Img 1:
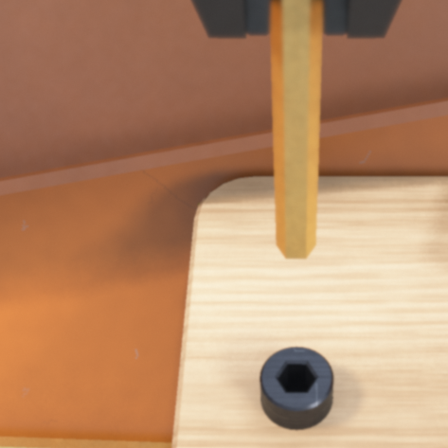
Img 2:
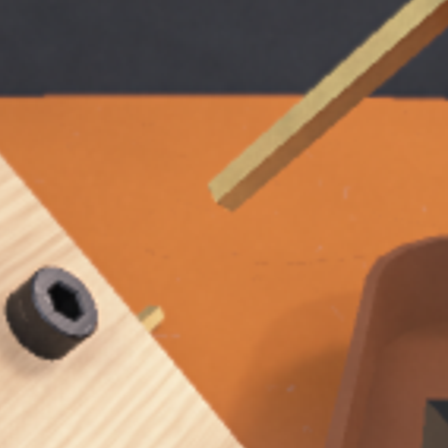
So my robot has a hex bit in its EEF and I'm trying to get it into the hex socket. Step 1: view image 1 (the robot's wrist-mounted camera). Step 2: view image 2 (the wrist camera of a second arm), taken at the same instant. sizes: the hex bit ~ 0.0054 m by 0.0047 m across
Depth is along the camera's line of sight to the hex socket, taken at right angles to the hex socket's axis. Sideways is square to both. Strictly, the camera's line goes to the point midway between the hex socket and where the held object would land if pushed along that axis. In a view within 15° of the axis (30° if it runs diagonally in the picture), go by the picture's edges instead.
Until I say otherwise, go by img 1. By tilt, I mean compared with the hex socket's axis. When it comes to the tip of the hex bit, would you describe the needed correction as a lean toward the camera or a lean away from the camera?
Toward
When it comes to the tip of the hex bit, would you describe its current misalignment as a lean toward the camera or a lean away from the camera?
Away
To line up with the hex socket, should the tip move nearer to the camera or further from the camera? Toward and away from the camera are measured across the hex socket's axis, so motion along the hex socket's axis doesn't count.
nearer
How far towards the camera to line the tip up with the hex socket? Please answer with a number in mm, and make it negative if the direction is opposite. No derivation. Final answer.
+2.4
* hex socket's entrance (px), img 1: x=296, y=376
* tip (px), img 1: x=296, y=246
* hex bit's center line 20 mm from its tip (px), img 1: x=296, y=143
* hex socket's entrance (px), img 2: x=66, y=300
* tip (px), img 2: x=222, y=196
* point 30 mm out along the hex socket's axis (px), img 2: x=213, y=179
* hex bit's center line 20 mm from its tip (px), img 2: x=334, y=97
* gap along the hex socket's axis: 29.4 mm
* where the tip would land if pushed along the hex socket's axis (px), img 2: x=77, y=313
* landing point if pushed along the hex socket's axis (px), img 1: x=296, y=363
